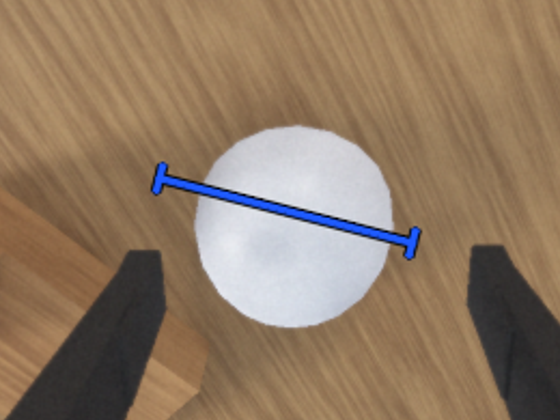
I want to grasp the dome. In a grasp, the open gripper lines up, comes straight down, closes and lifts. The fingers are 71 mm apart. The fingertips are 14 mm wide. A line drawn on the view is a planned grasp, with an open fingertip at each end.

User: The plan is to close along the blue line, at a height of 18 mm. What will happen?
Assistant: It slips out of the fingers as they lift.
